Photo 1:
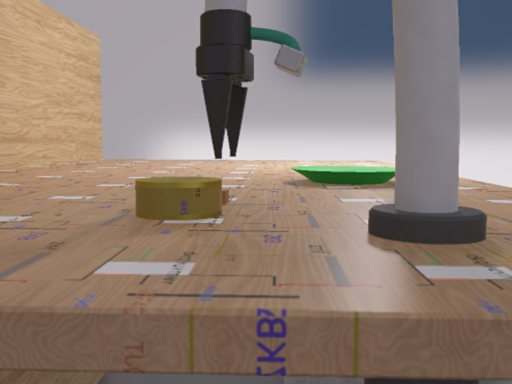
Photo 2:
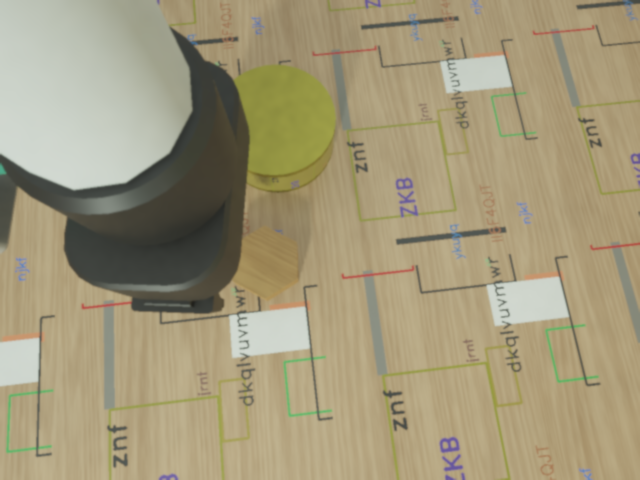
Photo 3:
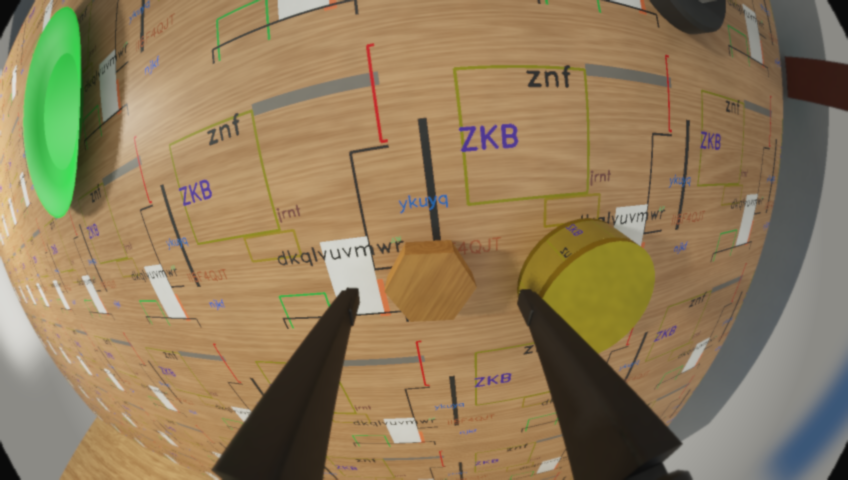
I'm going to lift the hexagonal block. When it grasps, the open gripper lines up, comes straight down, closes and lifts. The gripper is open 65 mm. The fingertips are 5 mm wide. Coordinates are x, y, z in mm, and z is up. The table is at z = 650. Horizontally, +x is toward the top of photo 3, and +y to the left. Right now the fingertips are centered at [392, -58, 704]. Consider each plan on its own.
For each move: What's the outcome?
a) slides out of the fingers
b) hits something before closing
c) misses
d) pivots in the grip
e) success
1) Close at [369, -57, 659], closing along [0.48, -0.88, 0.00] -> e
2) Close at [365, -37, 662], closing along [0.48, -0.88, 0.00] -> b
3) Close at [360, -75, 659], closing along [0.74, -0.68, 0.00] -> a
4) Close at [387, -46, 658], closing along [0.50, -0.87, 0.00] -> a
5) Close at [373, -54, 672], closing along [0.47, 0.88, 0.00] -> c
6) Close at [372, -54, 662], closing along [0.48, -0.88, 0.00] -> e
